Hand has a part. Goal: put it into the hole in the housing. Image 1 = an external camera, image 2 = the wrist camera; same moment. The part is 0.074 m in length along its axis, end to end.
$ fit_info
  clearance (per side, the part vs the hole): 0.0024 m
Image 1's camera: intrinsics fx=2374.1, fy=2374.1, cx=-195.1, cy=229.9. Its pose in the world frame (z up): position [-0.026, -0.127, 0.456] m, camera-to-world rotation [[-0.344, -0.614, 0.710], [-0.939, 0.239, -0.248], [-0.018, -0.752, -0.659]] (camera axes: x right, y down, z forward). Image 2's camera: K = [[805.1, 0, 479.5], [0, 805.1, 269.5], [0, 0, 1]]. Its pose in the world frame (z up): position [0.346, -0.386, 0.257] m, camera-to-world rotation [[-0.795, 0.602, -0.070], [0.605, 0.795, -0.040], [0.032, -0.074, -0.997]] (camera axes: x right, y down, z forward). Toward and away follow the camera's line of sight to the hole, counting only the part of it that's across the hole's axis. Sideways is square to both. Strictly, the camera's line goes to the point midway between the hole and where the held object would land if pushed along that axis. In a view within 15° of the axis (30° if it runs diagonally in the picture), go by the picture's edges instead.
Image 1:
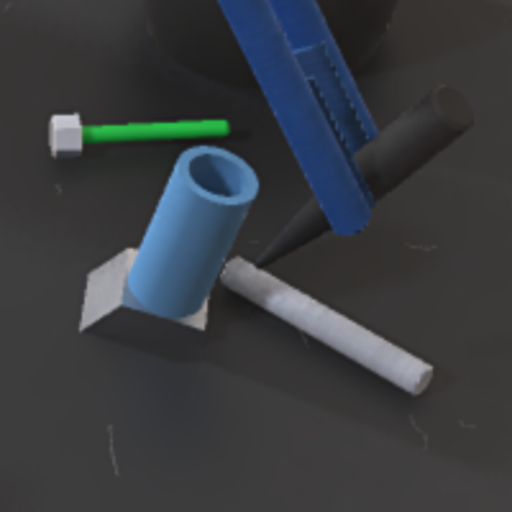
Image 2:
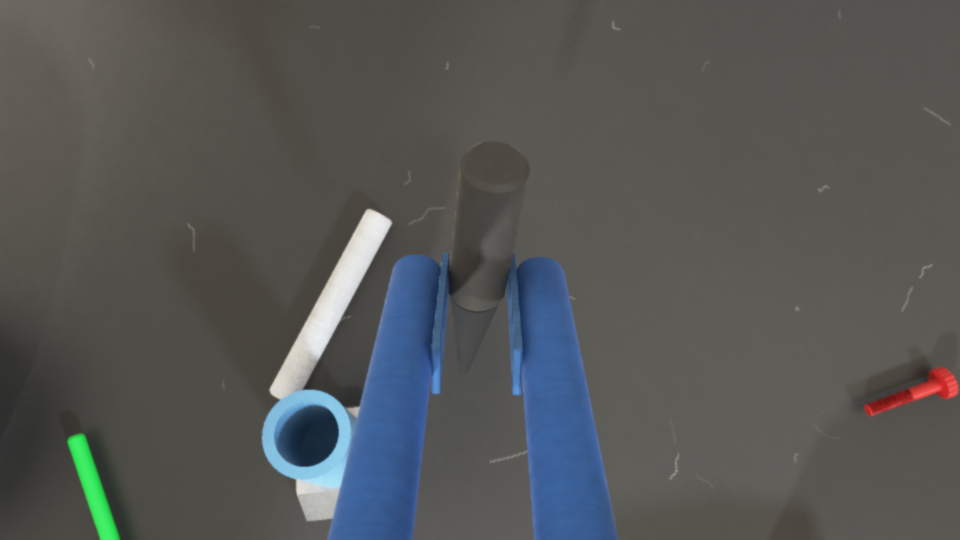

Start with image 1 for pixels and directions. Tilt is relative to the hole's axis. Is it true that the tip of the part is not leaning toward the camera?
Yes
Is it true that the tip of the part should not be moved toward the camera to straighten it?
No
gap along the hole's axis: 9 mm
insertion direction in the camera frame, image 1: [-0.21, 0.70, 0.68]
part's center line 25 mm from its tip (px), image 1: [320, 215]
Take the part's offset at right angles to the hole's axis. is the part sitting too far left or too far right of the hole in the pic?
too far right
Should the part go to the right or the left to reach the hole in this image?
The left
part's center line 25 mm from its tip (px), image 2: [472, 315]
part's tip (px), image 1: [257, 266]
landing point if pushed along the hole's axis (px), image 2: [464, 376]
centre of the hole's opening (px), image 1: [217, 175]
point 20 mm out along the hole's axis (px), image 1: [243, 119]
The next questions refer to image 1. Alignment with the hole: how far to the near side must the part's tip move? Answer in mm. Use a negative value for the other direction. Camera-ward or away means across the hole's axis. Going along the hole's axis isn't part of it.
-38
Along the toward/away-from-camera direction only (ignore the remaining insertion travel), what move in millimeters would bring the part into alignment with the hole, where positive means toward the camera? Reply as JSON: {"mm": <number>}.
{"mm": -38}
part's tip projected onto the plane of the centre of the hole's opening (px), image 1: [246, 289]
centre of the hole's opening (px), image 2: [306, 433]
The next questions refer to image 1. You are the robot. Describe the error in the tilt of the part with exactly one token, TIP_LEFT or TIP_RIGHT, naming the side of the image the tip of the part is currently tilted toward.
TIP_LEFT
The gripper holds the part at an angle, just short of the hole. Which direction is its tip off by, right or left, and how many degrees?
Left, 19 degrees
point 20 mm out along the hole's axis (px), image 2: [289, 424]
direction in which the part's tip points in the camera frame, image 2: [-0.09, 0.59, 0.80]
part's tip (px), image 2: [463, 369]
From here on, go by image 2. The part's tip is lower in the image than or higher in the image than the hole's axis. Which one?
higher
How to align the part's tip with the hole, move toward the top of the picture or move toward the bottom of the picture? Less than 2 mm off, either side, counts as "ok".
down
